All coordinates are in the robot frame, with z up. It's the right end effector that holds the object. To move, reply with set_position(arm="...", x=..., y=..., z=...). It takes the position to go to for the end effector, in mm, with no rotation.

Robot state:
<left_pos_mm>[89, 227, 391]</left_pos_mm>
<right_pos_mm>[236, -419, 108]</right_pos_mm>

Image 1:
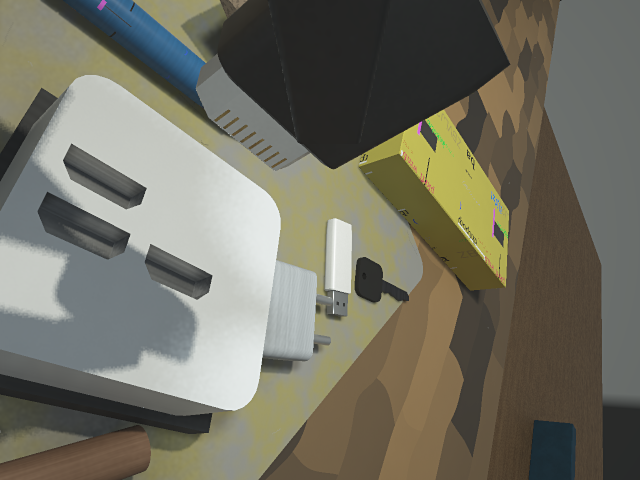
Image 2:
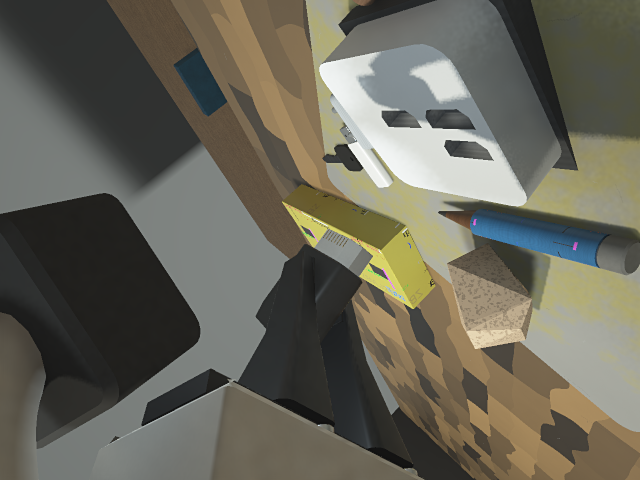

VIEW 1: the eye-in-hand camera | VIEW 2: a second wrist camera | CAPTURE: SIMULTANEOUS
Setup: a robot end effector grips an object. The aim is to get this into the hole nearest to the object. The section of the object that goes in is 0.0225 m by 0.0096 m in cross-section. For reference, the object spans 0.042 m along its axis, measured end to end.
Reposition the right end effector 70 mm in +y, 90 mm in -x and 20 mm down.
set_position(arm="right", x=146, y=-349, z=88)
